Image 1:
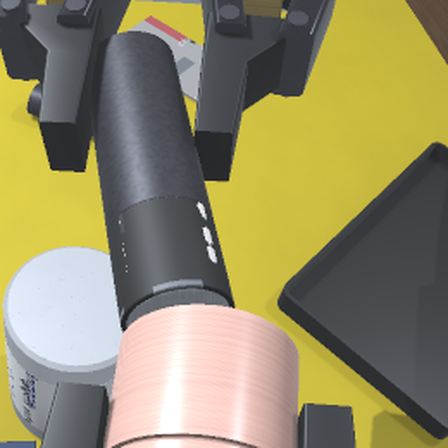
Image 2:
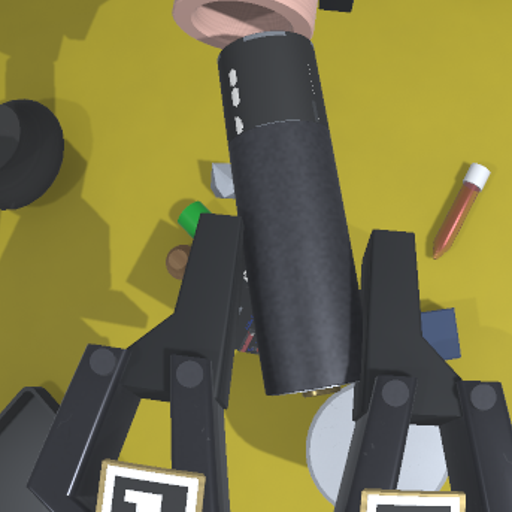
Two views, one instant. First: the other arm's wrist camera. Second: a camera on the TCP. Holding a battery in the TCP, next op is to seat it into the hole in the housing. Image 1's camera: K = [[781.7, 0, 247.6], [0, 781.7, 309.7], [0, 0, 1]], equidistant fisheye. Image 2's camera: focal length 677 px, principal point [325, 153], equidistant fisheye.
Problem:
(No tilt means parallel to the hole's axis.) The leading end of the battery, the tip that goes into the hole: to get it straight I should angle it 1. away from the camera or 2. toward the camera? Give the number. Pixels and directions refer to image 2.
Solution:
2
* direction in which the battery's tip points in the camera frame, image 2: [-0.17, -0.93, 0.31]
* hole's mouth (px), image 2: [242, 25]
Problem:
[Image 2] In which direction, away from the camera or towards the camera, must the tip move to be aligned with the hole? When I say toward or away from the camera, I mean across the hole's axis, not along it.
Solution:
away
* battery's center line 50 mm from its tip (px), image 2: [303, 285]
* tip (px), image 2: [265, 54]
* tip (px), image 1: [178, 319]
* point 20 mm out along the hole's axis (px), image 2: [227, 110]
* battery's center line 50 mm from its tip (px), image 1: [140, 123]
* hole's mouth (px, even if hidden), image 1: [209, 355]
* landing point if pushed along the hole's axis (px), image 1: [174, 349]
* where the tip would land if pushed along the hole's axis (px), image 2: [269, 27]
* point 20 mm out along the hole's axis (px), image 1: [218, 266]
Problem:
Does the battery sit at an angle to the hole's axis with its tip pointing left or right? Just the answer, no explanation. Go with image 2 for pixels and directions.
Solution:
left
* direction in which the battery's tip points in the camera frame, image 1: [0.22, 0.84, -0.50]
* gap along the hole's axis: 0.65 cm
